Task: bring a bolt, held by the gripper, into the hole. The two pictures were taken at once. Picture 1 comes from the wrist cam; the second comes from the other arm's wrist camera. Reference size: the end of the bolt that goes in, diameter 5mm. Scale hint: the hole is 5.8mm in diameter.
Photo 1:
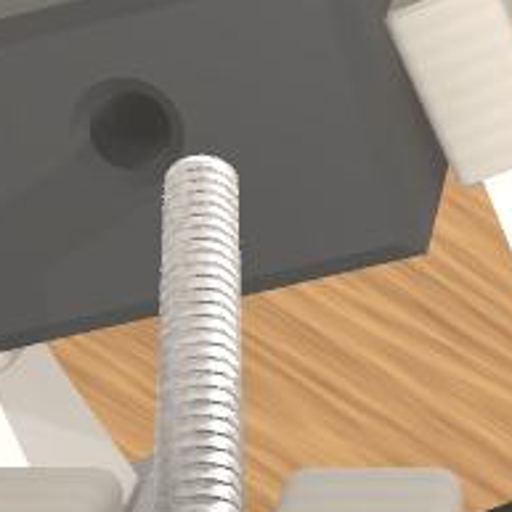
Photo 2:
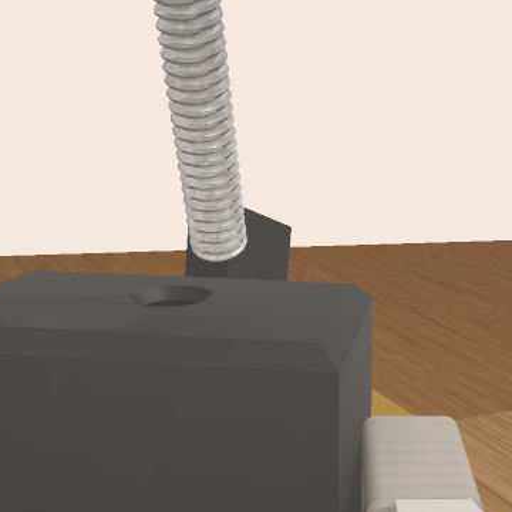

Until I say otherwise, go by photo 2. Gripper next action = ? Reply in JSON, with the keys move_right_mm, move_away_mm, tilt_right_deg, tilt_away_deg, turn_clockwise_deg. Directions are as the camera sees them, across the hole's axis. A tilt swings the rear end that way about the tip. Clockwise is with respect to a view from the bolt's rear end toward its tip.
{"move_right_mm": -4.4, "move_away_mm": 4.9, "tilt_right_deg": 6, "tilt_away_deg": 28, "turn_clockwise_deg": 0}
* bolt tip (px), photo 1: (201, 180)
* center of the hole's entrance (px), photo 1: (126, 134)
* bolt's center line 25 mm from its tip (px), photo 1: (198, 478)
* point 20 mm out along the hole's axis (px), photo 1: (36, 213)
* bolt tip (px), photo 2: (219, 245)
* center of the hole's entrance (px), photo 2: (170, 295)
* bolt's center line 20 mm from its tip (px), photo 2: (191, 32)
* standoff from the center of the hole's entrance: 5.6 mm
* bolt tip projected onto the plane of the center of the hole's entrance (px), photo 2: (220, 307)
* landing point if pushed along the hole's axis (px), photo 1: (218, 159)

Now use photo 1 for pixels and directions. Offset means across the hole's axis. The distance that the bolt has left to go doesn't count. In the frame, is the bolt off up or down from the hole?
down

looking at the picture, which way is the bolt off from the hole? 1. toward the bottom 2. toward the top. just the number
1

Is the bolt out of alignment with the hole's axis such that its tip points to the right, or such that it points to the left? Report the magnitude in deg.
left, 9°
